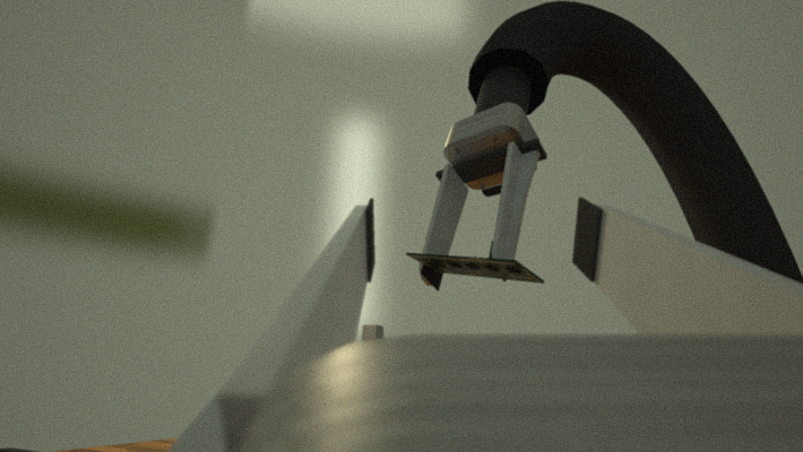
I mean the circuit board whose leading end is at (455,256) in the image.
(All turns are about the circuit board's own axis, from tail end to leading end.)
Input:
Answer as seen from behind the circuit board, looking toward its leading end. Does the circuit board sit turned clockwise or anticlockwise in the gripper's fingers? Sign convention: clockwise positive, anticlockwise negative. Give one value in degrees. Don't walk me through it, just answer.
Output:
-13
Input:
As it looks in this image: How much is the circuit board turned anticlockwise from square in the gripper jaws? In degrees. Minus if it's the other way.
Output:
-13
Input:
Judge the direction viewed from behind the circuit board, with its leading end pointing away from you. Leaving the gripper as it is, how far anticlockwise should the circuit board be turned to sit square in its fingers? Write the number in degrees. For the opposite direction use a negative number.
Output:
-13
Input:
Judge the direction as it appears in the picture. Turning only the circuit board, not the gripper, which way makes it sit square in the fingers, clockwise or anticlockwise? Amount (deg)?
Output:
anticlockwise, 13°
